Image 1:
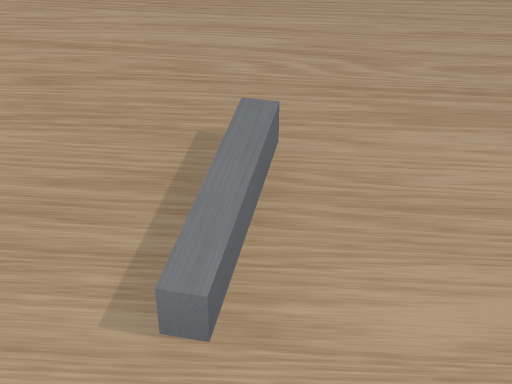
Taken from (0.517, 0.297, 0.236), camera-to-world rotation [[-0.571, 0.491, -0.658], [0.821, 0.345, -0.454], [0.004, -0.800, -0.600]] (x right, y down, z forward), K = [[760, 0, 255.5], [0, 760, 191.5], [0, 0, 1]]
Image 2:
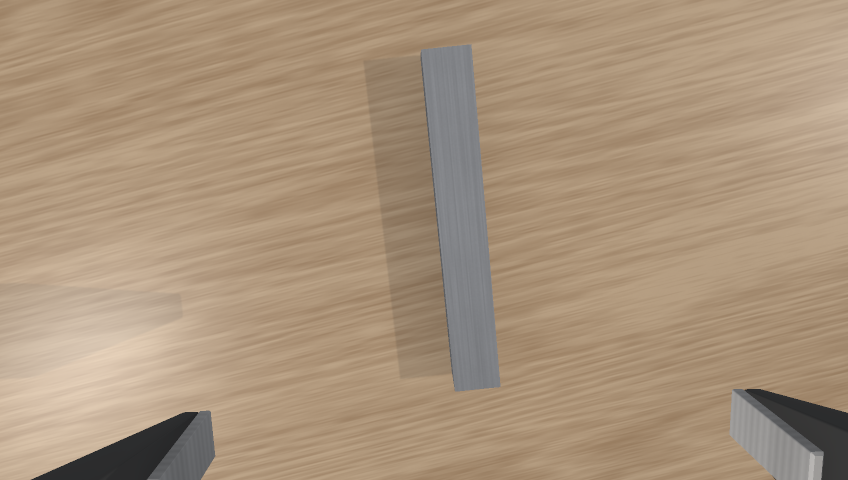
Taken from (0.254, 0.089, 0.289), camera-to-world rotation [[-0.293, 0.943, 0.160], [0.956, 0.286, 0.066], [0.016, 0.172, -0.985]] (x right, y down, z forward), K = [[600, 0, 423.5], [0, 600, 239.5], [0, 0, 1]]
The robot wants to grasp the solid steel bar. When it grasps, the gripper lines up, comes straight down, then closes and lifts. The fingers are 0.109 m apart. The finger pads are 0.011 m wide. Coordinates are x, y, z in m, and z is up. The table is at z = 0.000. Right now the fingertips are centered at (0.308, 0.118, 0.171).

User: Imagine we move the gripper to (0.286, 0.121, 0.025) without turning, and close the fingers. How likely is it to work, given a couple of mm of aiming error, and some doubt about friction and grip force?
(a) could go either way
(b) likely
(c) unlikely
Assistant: a

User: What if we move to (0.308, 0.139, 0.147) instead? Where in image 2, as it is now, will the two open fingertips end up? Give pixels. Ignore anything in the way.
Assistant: (325, 408) and (756, 390)

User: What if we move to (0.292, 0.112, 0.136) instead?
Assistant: (249, 310) and (663, 294)

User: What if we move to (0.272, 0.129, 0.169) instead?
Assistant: (309, 286) and (836, 265)

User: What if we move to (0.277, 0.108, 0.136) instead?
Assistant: (249, 253) and (670, 237)
